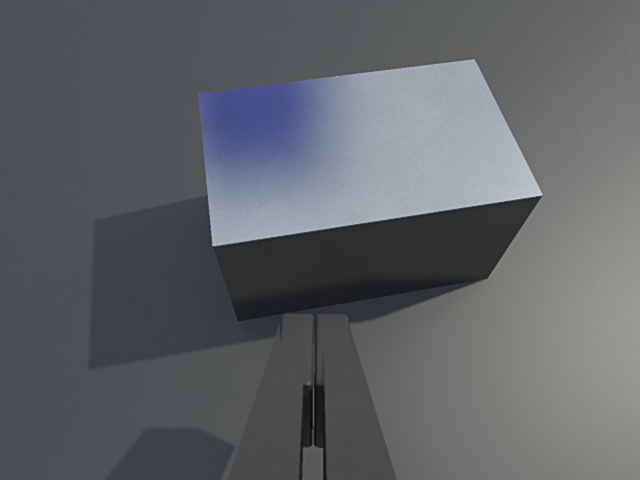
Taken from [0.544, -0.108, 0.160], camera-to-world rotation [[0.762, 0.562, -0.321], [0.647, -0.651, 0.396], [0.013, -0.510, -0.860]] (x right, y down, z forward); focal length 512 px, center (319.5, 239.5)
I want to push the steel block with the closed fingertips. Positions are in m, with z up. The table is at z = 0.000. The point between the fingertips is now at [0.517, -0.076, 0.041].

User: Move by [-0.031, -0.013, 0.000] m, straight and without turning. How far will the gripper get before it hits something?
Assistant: All the way
